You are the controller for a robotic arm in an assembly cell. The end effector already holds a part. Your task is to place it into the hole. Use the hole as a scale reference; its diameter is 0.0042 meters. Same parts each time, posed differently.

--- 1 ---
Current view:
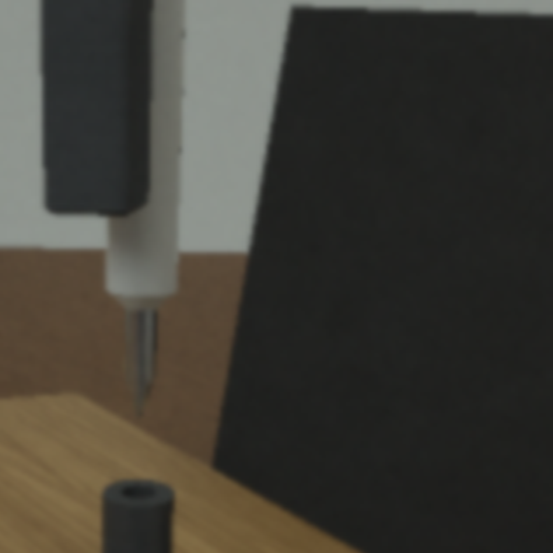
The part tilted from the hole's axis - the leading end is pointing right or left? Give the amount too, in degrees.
0°
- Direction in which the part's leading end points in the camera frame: [-0.01, 0.93, 0.37]

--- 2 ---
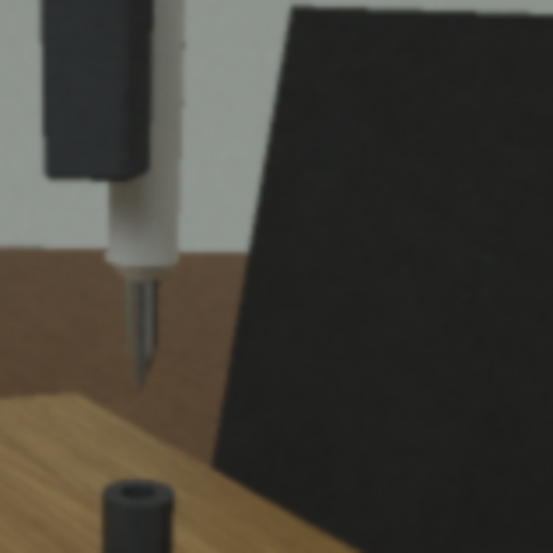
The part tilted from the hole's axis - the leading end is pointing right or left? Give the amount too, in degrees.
0°
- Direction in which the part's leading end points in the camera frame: [-0.01, 0.93, 0.37]

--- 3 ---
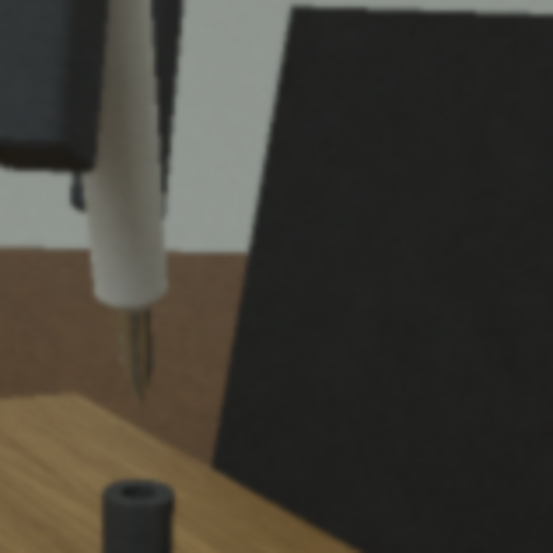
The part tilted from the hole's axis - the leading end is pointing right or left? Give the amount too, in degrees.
Right, 5°
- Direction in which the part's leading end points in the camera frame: [0.08, 0.77, 0.63]

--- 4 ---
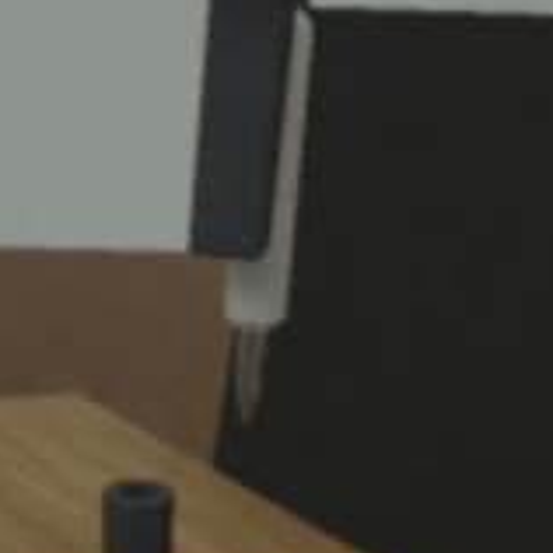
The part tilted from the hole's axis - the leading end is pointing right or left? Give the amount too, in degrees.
Left, 1°
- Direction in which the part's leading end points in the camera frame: [-0.03, 0.91, 0.42]

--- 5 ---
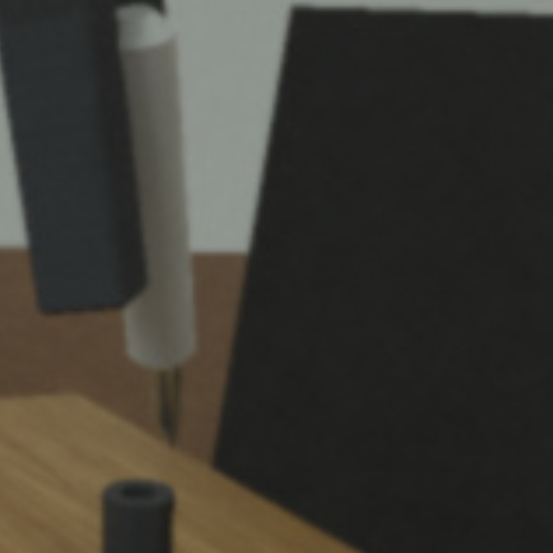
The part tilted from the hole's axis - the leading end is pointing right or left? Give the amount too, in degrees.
Right, 6°
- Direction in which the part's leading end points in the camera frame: [0.10, 0.74, 0.66]

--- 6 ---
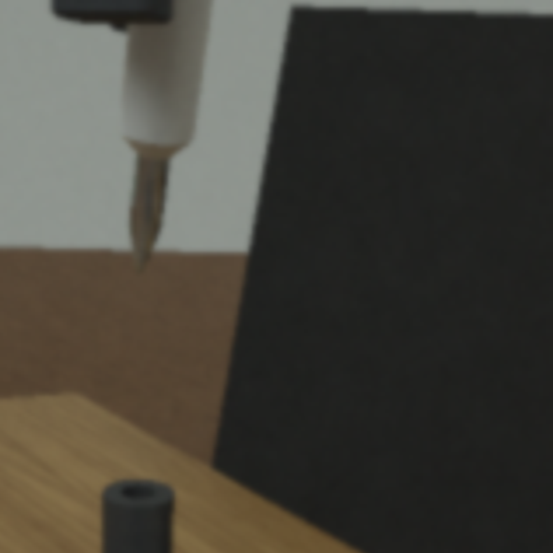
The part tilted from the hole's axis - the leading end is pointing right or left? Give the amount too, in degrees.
Left, 6°
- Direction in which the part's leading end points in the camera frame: [-0.11, 0.83, 0.54]

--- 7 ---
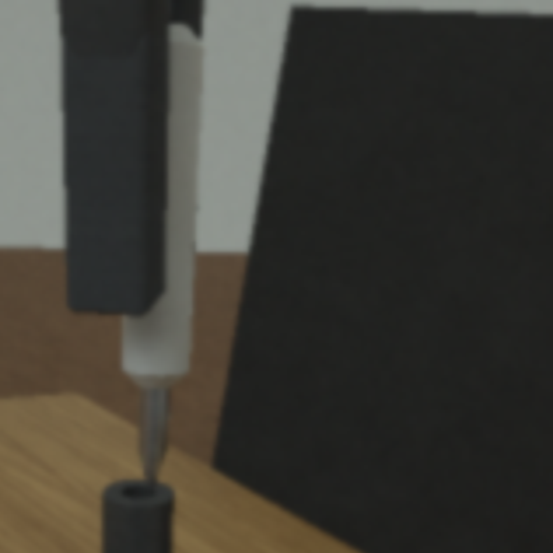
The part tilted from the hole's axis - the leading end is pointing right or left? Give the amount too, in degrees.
Left, 1°
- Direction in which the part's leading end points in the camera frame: [-0.03, 0.95, 0.30]

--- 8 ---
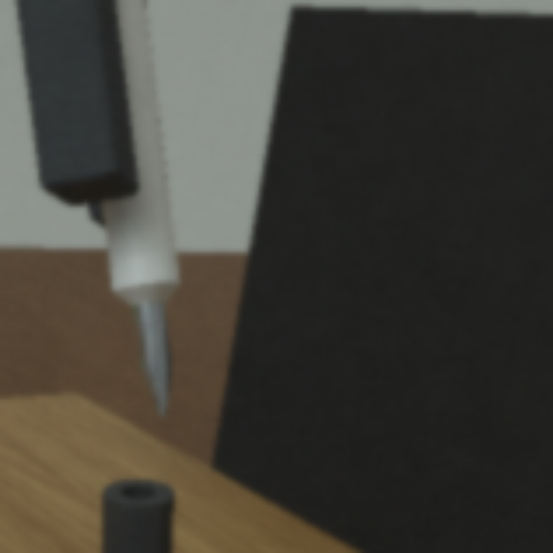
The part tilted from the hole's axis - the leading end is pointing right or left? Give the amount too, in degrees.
Right, 8°
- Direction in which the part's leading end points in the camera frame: [0.13, 0.99, 0.06]
